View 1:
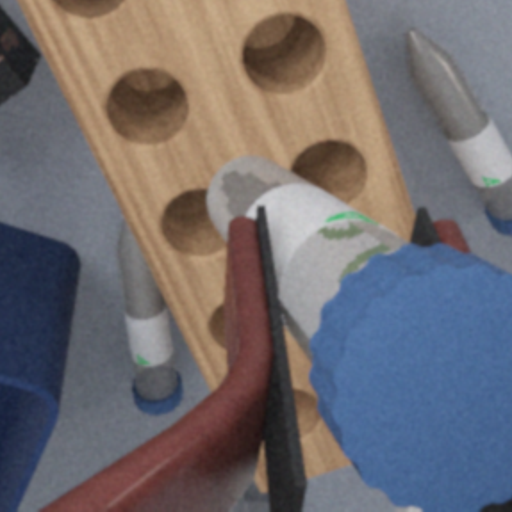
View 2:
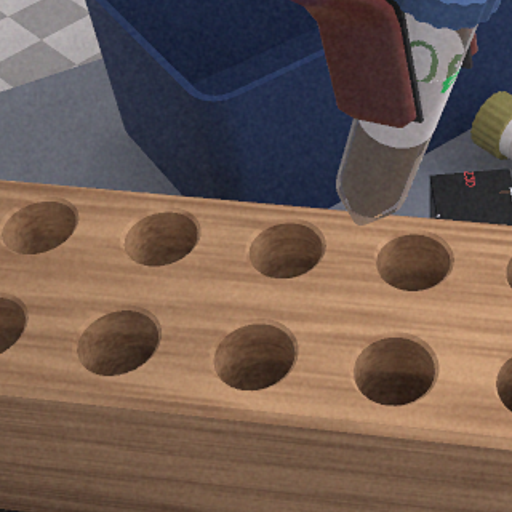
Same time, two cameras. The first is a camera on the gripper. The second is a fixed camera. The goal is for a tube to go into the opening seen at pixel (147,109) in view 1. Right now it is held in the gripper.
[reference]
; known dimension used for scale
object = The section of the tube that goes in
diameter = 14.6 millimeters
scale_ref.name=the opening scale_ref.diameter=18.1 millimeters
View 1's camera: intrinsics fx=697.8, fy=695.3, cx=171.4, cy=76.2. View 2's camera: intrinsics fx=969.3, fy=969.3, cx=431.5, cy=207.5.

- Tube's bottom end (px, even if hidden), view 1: (234, 184)
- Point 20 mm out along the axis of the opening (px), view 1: (147, 149)
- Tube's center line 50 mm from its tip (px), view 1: (325, 268)
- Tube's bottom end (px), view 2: (360, 218)
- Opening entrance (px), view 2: (413, 259)
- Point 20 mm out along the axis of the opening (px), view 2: (412, 202)
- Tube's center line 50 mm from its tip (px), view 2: (410, 75)
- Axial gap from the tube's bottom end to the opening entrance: 28.0 mm
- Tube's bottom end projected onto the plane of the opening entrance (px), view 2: (366, 299)
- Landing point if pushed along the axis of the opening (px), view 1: (219, 123)

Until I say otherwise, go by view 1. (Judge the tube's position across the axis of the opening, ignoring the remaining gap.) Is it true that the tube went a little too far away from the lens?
Yes

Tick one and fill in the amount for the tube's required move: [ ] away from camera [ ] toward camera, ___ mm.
Toward camera, 5.5 mm

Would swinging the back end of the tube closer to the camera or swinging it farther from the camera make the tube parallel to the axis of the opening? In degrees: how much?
Farther, 17°

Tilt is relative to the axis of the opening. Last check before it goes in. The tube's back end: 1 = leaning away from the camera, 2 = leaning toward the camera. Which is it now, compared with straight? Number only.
2

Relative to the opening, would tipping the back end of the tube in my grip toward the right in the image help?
No

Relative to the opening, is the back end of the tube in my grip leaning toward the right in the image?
Yes

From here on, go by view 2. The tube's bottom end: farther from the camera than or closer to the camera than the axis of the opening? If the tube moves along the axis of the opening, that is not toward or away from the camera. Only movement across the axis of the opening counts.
Closer

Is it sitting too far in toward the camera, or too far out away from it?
Too far in toward the camera

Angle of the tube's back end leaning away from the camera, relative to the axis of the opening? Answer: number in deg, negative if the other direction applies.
-14

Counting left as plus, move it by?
-11.5 mm

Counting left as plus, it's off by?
11.5 mm
